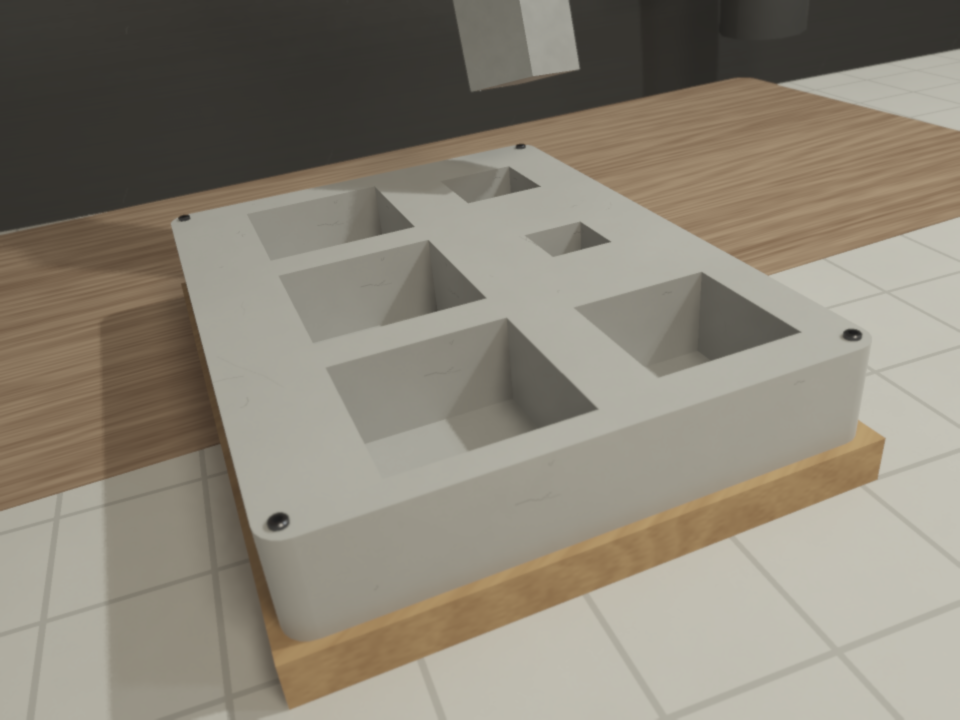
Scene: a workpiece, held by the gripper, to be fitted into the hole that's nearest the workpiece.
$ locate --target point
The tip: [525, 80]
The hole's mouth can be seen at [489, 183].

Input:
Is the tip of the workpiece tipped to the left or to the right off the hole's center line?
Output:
right
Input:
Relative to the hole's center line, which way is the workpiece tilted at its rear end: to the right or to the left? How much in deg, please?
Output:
left, 7°
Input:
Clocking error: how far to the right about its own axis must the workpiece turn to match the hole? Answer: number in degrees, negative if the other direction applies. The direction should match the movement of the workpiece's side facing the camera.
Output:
-29
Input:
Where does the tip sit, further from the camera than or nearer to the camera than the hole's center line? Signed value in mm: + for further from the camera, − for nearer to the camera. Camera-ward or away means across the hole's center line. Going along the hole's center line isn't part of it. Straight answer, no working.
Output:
+8.7
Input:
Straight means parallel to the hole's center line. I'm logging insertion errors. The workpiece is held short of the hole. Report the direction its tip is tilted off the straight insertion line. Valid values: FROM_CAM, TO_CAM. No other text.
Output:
TO_CAM
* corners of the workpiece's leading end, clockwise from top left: [470, 91], [532, 76], [579, 69], [518, 84]
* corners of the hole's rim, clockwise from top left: [440, 181], [508, 166], [541, 186], [468, 203]
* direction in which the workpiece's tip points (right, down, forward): [0.20, 0.94, 0.26]
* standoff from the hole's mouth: 37.3 mm
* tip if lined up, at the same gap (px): [481, 89]
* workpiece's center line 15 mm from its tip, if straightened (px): [522, 39]
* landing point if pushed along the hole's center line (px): [530, 173]
